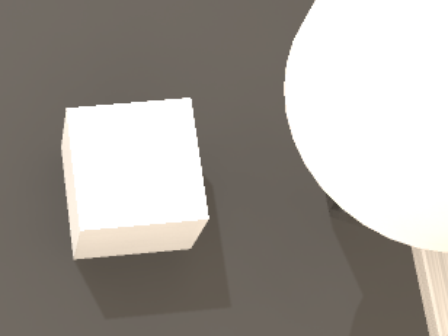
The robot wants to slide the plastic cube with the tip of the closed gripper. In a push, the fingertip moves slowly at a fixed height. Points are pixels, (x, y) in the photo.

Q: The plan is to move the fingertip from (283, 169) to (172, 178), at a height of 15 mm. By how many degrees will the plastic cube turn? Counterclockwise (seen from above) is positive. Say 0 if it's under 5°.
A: 0

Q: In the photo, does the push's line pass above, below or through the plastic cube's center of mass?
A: Through it

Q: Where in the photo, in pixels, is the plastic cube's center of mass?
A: (130, 180)

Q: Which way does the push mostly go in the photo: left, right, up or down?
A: left
